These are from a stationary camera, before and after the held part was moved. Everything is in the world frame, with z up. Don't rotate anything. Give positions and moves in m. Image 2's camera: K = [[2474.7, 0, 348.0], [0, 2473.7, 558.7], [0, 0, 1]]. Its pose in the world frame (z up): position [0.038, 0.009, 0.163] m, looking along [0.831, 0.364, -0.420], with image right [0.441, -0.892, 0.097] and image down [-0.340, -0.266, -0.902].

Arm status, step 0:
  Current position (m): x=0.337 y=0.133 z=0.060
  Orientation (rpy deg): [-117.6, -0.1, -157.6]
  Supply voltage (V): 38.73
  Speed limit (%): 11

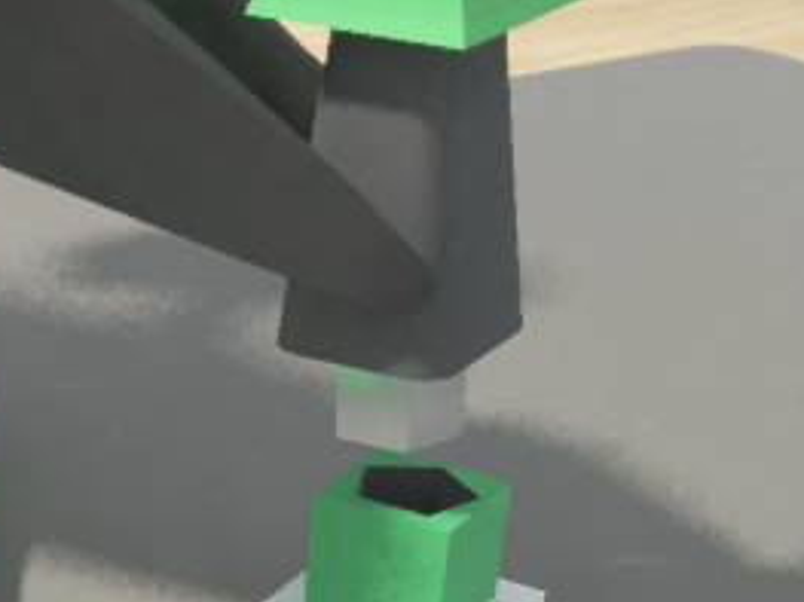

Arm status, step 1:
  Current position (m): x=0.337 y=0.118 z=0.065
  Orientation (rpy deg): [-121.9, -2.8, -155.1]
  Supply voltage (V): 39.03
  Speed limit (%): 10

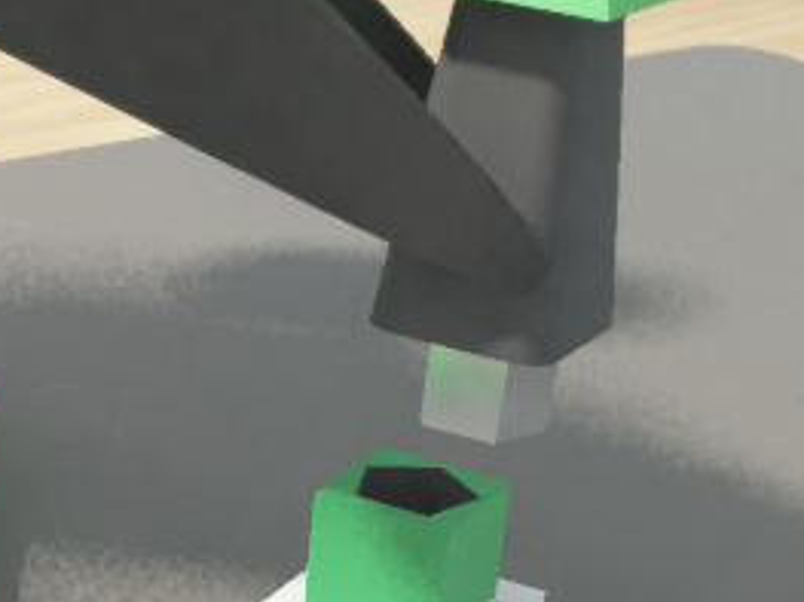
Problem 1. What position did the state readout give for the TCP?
x=0.337 y=0.118 z=0.065
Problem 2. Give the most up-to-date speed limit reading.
10%
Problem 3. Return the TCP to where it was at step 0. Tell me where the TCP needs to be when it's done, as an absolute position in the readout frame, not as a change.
x=0.337 y=0.133 z=0.060
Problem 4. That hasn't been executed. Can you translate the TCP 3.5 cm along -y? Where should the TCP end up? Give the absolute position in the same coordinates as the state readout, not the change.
x=0.337 y=0.083 z=0.065
